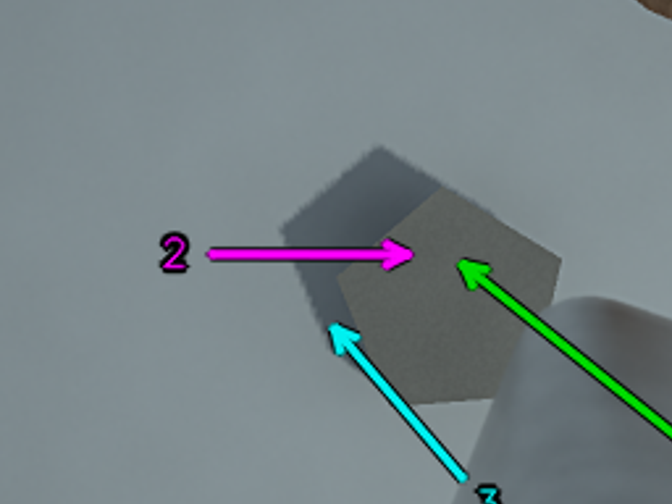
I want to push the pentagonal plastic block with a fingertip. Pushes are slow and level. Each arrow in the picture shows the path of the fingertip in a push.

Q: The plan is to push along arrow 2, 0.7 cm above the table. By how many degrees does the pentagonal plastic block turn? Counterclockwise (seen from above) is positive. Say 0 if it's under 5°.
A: -18
